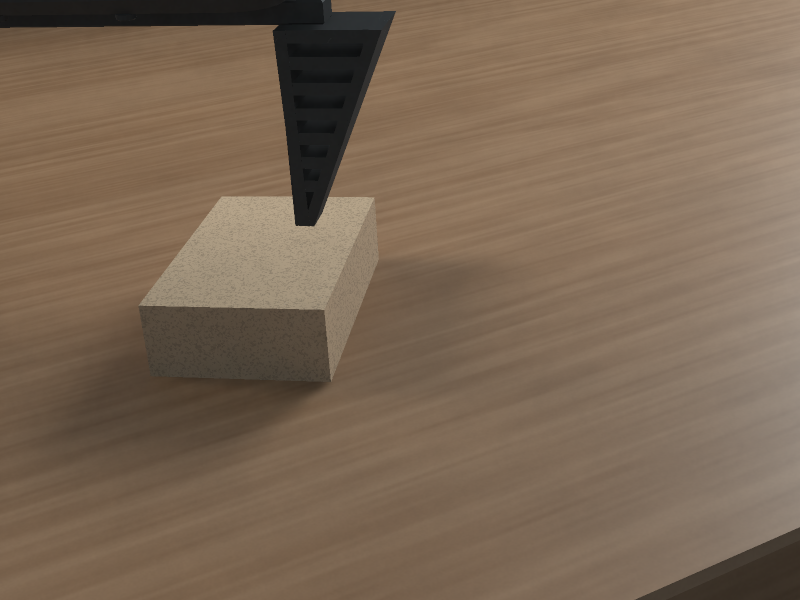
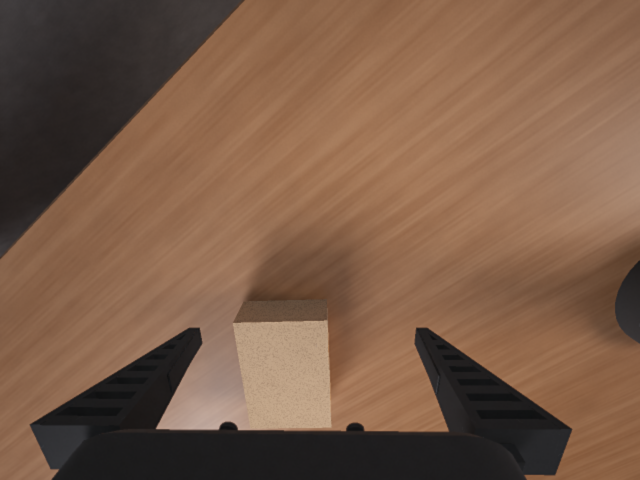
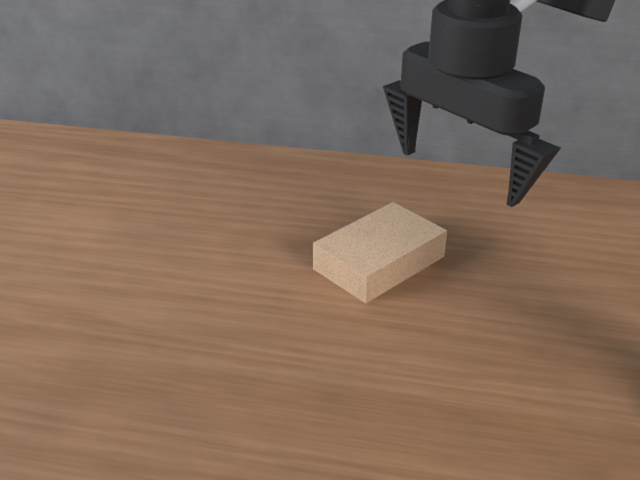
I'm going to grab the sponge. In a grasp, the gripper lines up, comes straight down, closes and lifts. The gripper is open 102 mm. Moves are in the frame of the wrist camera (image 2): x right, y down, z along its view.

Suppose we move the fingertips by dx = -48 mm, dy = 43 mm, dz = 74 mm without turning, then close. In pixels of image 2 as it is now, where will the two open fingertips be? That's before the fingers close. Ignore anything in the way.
(177, 360) and (315, 360)

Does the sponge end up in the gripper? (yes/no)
no

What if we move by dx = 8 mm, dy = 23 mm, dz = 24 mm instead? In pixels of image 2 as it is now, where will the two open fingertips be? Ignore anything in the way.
(233, 361) and (414, 361)

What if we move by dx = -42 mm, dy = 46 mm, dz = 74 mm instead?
(185, 364) and (324, 365)

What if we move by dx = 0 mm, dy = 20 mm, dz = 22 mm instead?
(217, 357) and (401, 358)

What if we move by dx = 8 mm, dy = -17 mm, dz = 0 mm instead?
(217, 299) and (431, 299)

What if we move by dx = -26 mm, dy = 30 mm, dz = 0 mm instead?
(147, 397) and (359, 398)

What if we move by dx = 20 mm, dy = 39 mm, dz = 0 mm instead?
(242, 415) and (456, 417)

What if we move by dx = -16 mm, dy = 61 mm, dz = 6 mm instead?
(173, 453) and (377, 456)

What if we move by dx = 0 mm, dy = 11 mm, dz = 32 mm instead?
(223, 335) and (396, 335)
